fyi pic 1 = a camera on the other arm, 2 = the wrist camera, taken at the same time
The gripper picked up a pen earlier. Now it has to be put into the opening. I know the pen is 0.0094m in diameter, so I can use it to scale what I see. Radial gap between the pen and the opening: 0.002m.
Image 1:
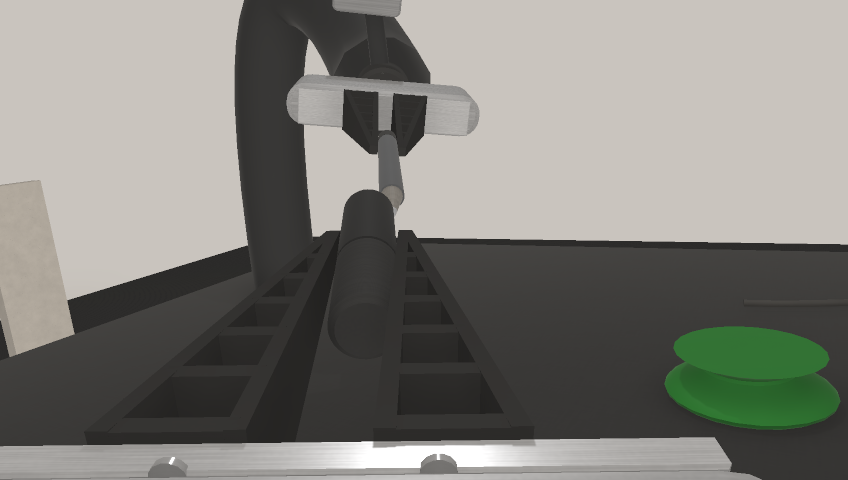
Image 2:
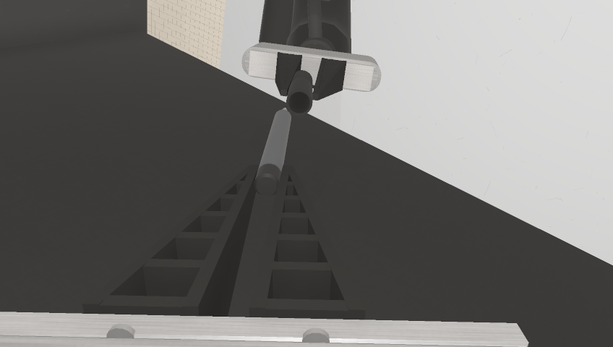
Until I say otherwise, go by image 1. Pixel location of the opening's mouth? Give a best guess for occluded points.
(368, 213)
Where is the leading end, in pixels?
(393, 216)
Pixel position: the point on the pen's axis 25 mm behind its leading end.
(391, 194)
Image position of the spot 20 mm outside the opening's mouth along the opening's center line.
(369, 194)
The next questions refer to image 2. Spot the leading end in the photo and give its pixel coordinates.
(285, 108)
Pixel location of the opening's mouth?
(299, 102)
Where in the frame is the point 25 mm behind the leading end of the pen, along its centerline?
(282, 119)
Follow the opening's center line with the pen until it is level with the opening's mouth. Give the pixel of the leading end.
(285, 106)
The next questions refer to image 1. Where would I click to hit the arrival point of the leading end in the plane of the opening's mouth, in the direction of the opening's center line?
(393, 221)
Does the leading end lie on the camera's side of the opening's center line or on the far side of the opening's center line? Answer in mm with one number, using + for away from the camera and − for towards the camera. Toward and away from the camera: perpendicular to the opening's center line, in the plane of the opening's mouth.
3.2
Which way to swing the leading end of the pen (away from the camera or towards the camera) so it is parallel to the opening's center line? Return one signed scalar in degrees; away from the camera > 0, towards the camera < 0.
0
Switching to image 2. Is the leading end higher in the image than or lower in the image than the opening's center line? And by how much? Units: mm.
2.3 mm lower
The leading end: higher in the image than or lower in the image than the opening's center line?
Lower
